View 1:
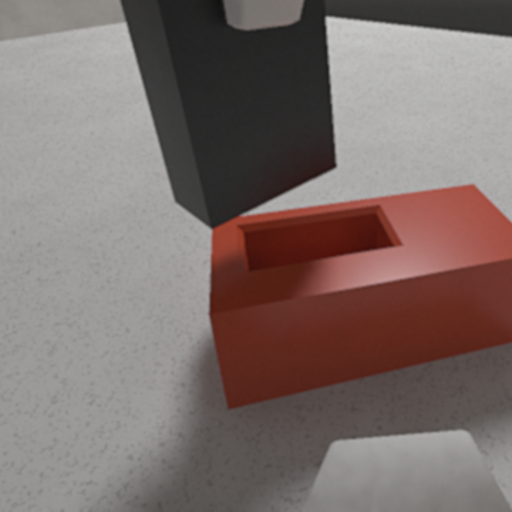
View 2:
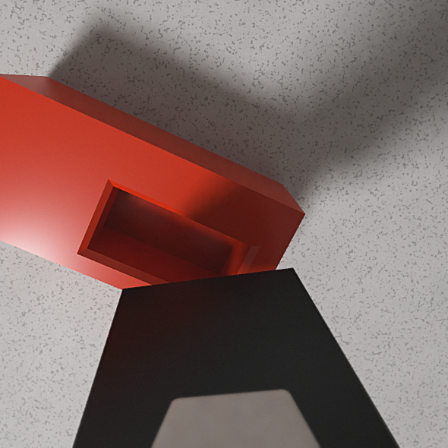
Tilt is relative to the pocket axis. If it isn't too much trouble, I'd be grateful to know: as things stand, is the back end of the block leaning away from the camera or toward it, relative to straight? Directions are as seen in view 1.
Toward

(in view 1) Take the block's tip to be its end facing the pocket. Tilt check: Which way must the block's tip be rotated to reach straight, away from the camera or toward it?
The tip must be rotated 2° toward the camera.

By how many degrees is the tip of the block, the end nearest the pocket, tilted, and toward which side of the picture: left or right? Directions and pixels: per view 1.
2° to the right

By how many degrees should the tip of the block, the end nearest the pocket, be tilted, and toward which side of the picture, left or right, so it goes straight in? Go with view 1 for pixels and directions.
2° to the left

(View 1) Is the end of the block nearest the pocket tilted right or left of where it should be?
right

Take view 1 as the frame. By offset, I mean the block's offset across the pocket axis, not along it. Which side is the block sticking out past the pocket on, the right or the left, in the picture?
left

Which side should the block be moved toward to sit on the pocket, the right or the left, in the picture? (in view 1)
right

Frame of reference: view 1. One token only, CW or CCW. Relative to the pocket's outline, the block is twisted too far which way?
CCW
